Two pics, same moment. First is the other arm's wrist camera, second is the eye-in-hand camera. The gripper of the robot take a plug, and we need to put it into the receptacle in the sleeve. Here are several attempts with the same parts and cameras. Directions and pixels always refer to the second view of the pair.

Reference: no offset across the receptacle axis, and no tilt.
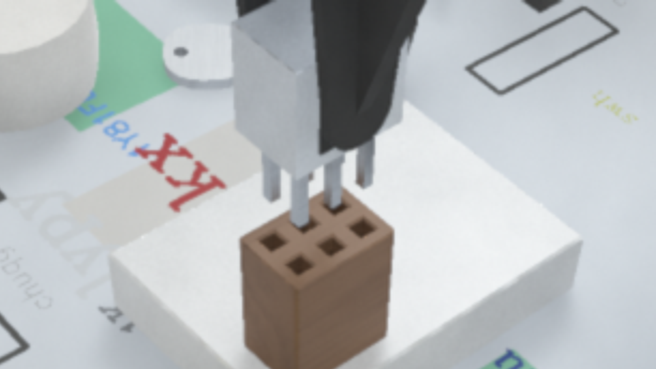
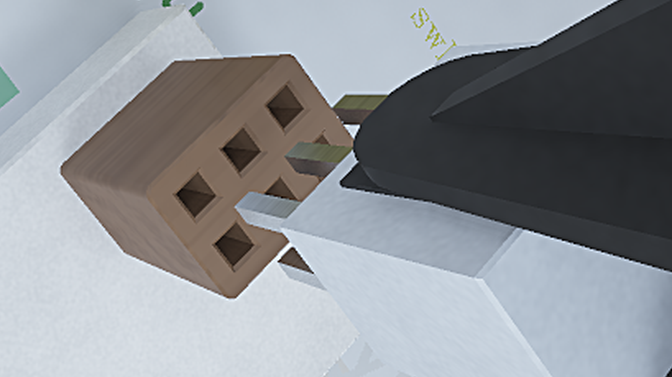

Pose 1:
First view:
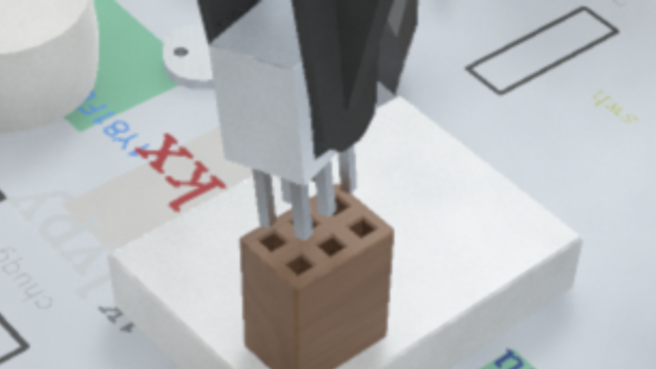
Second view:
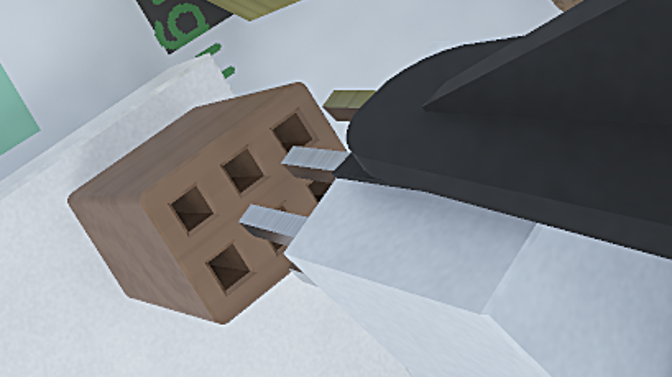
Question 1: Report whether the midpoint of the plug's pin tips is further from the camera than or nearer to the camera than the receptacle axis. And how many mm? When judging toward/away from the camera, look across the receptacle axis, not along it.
2.0 mm further

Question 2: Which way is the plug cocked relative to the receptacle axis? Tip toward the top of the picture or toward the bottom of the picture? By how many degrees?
7 deg up

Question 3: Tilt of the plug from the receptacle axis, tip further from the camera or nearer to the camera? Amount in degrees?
4 deg nearer

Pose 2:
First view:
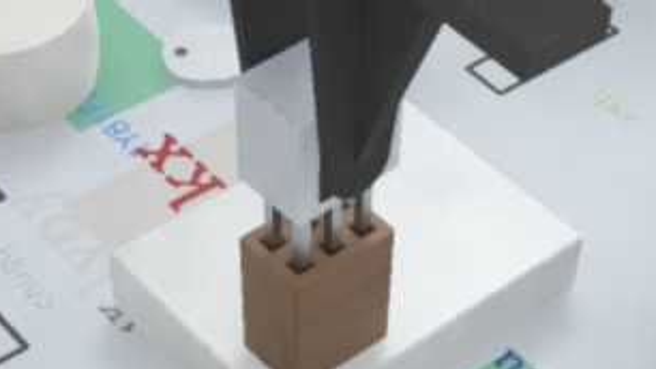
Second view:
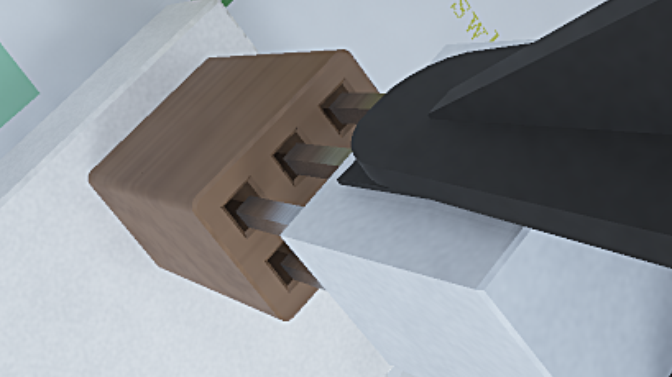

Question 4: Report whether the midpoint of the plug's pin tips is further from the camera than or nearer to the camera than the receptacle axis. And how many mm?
0.1 mm nearer

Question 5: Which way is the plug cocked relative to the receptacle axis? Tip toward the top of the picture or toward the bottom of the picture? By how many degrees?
0 deg

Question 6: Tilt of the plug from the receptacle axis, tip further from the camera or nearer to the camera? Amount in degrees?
0 deg

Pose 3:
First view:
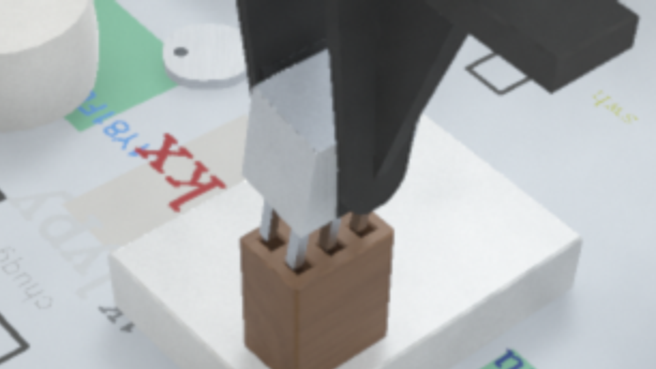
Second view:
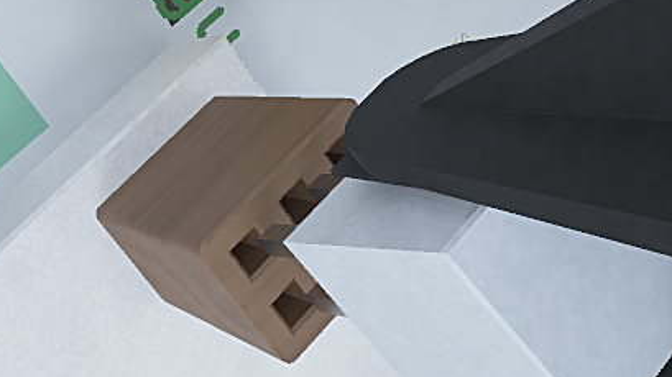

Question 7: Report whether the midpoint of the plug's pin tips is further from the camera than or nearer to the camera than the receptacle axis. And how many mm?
0.4 mm further

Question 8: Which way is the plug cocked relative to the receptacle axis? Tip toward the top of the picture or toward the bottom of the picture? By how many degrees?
6 deg down

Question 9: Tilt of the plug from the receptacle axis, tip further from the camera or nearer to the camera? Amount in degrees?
8 deg further

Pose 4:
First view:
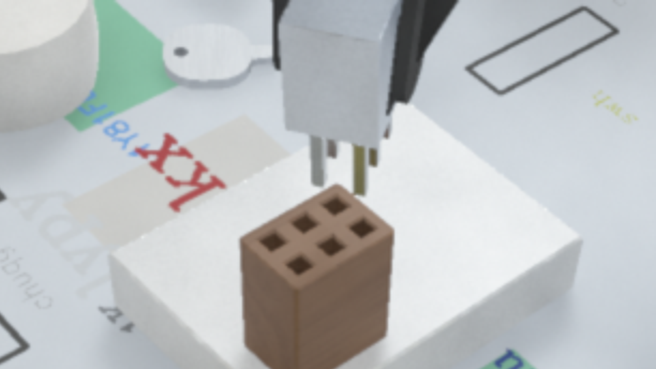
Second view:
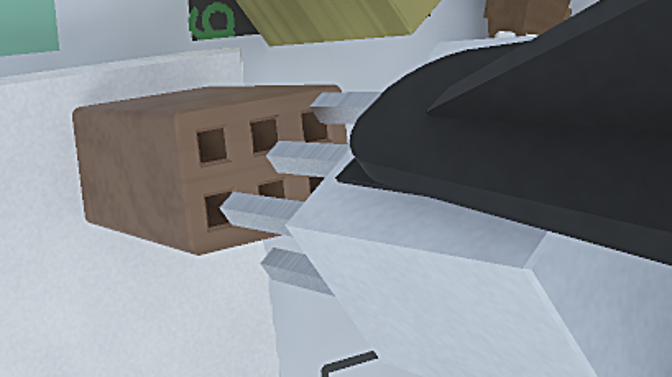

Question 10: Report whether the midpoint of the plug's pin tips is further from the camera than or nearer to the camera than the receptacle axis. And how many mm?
7.7 mm nearer

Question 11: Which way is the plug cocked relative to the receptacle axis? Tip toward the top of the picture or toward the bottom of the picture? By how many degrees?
1 deg down

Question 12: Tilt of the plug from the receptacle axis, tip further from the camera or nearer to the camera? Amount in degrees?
3 deg nearer
